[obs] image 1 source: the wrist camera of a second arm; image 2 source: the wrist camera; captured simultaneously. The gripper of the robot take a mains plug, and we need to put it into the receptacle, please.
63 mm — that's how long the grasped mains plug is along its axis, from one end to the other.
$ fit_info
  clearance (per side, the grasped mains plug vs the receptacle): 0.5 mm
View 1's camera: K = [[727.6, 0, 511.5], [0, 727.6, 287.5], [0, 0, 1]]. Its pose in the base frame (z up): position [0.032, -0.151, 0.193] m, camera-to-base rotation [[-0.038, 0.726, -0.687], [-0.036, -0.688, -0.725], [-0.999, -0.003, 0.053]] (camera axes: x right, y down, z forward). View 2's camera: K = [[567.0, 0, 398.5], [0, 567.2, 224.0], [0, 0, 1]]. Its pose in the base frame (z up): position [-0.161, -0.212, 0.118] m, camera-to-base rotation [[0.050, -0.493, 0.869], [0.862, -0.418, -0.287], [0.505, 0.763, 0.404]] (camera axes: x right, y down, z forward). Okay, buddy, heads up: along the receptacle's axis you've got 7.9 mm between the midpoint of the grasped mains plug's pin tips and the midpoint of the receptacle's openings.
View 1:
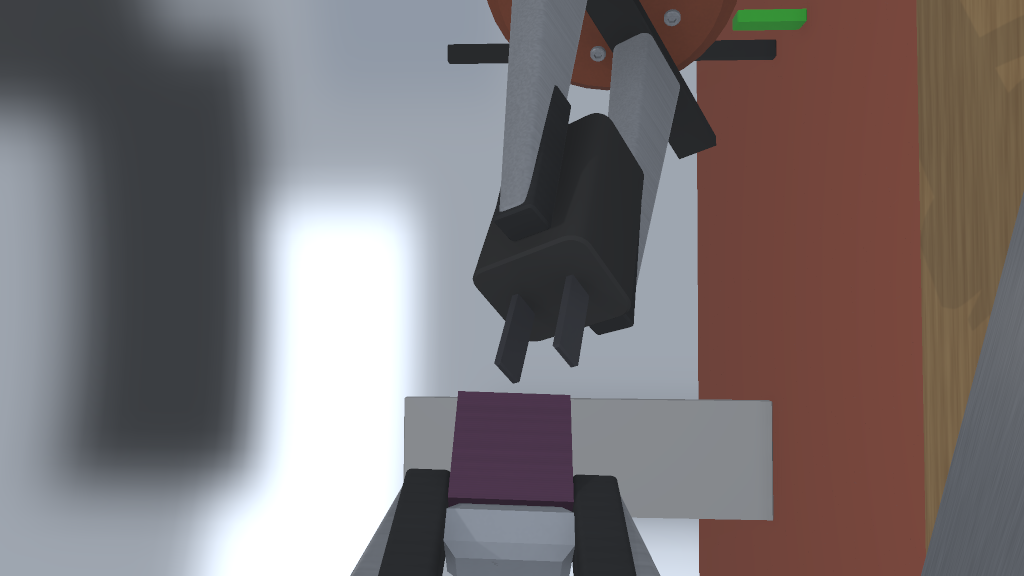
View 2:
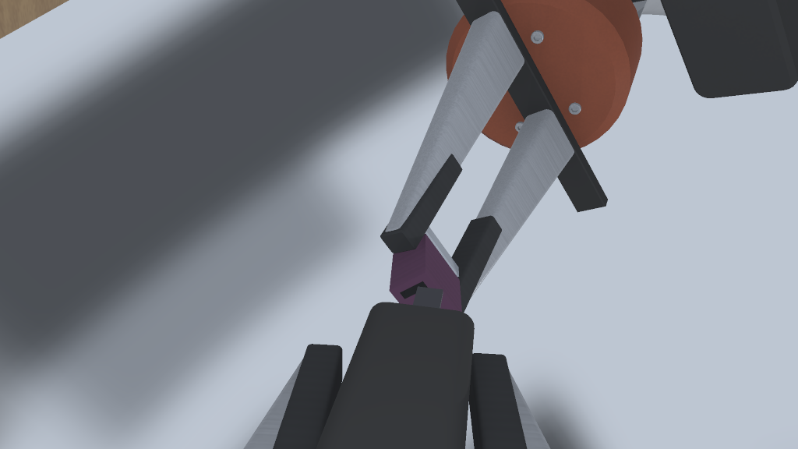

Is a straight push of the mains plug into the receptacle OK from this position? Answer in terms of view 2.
No. Tilt the mains plug's tail end 6.6 degrees right and 6.5 degrees away from the camera, pivoting on its tip. Turn it 35.3 degrees counterclockwise, as seen from its tail end. Move the mains plug 1 mm left and 5 mm away from the camera. Then push it straight in.

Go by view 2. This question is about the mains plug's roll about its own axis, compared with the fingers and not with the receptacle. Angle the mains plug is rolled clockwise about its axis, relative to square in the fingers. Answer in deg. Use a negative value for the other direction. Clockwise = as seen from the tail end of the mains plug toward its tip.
0.4
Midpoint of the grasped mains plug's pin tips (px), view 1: (535, 366)
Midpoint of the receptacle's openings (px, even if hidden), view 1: (513, 411)
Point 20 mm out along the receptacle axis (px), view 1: (516, 324)
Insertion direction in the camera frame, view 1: [-0.03, 0.73, -0.69]
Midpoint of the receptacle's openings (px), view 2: (426, 306)
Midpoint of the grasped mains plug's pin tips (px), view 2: (428, 311)
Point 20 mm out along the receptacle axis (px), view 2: (426, 359)
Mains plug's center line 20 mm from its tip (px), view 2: (418, 360)
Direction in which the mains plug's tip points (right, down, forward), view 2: [0.16, -0.39, 0.90]
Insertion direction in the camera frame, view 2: [0.05, -0.50, 0.87]
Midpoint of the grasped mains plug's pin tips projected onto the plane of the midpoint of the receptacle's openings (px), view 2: (428, 292)
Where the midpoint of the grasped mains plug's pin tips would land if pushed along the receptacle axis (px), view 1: (534, 402)

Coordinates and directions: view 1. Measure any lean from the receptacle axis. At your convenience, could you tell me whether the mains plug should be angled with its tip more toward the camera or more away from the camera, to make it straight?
Away
